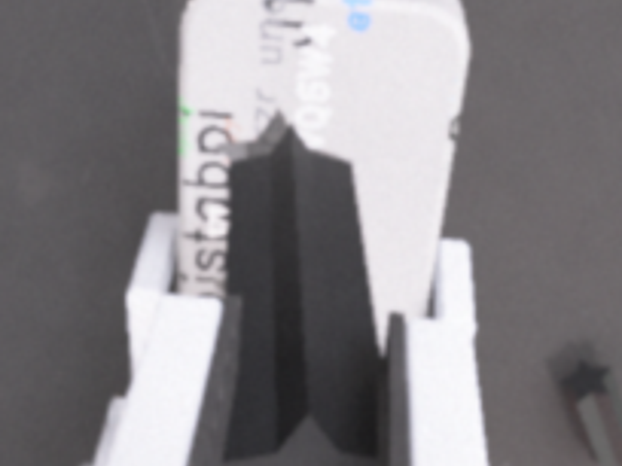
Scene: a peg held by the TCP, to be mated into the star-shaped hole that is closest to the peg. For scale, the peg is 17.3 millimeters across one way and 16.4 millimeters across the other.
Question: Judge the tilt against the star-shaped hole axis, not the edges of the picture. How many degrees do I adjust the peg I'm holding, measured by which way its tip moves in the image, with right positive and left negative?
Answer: 6°
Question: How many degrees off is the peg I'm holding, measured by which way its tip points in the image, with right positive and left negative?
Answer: -6°
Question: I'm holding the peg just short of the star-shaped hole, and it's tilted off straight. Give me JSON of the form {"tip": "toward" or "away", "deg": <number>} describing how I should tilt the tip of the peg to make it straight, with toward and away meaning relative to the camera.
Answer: {"tip": "away", "deg": 2}
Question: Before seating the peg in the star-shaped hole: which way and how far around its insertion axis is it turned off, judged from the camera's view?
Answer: counterclockwise 3°
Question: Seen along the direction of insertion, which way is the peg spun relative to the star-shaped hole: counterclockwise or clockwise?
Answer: It's spun counterclockwise.
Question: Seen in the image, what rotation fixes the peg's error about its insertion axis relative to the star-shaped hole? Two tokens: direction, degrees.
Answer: clockwise 3
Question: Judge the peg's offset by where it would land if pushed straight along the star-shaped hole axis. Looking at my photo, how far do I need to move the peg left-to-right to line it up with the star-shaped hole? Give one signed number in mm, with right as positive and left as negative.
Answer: -2.5 mm
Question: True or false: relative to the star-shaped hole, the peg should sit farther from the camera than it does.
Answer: True
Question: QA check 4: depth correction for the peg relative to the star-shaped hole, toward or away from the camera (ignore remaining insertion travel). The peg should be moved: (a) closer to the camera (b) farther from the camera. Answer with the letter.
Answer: b
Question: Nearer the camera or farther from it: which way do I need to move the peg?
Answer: Farther from it.
